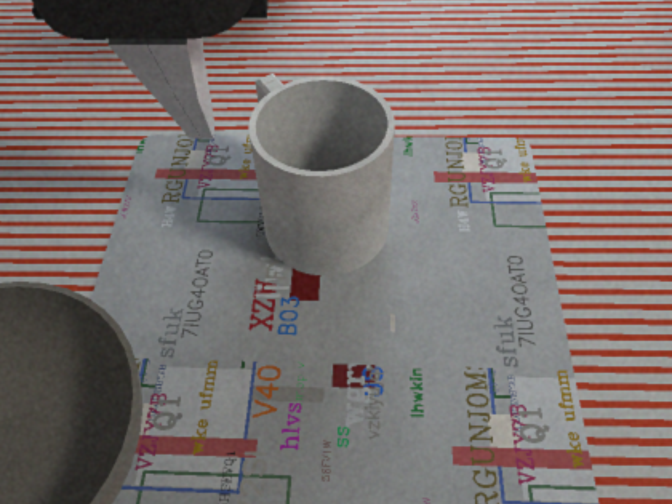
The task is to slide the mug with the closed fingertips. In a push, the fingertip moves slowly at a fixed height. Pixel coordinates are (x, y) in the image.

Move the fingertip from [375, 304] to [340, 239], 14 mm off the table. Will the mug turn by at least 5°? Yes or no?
No
